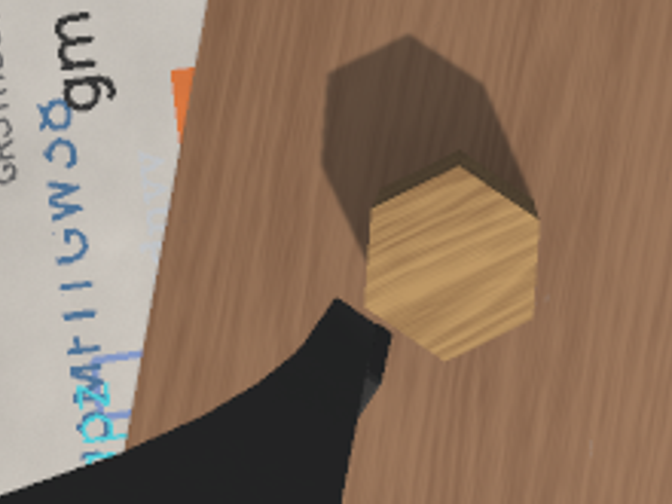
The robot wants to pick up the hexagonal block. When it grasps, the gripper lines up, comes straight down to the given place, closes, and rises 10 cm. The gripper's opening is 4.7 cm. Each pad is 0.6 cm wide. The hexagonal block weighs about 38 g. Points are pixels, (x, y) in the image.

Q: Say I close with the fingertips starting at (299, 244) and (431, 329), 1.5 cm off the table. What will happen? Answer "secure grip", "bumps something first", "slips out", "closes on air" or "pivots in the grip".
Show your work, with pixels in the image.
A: Way in: a finger hits the hexagonal block at (435, 338).
Answer: bumps something first
